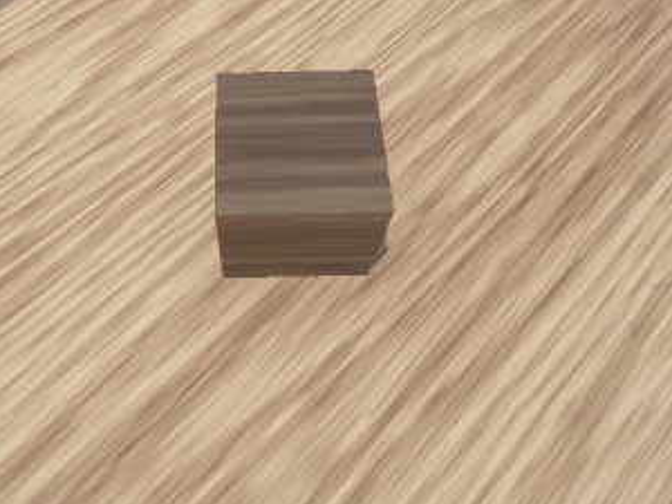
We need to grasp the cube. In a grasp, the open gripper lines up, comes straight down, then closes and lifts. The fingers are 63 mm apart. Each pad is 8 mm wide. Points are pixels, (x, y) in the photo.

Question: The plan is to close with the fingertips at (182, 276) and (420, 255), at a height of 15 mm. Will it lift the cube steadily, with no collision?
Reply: Yes
